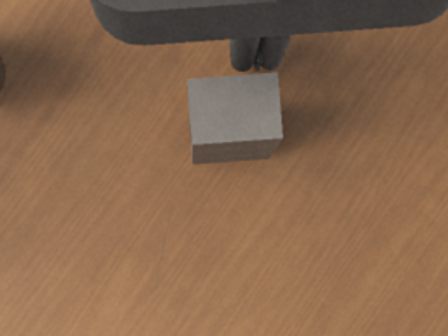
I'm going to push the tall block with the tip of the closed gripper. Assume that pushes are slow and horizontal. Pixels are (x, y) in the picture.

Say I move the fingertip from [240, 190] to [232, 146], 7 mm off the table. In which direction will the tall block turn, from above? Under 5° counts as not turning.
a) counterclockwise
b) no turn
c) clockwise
b
